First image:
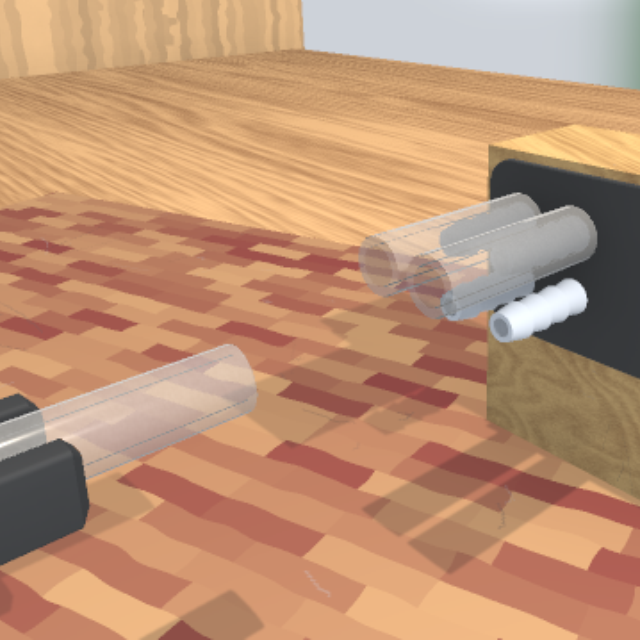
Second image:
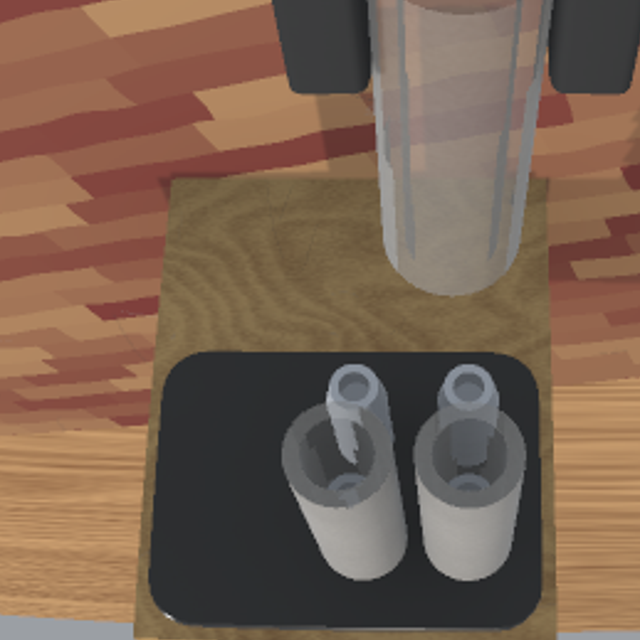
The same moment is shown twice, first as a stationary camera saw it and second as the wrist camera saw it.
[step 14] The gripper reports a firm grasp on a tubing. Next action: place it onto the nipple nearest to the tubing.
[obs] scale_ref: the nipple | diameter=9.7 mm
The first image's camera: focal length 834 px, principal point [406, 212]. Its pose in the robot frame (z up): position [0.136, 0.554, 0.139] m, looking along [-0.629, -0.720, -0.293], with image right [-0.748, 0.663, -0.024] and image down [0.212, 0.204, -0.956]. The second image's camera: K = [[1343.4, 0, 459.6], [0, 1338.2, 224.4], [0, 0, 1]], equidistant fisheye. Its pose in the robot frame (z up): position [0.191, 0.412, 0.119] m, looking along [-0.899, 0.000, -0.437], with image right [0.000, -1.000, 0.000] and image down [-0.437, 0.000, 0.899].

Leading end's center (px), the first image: [239, 377]
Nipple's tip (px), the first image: [450, 307]
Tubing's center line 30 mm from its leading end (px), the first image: [96, 432]
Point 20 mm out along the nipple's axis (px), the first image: [391, 330]
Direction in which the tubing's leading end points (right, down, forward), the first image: [0.76, -0.22, 0.61]
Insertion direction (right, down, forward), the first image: [0.75, -0.21, 0.63]
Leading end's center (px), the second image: [451, 234]
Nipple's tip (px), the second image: [468, 387]
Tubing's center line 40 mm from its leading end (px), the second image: [459, 21]
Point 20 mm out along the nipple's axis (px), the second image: [469, 340]
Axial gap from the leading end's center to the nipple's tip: 63 mm
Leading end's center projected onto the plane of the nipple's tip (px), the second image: [454, 414]
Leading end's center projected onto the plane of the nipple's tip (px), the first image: [456, 294]
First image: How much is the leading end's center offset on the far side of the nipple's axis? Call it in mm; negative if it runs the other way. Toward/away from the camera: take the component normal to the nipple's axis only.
-4
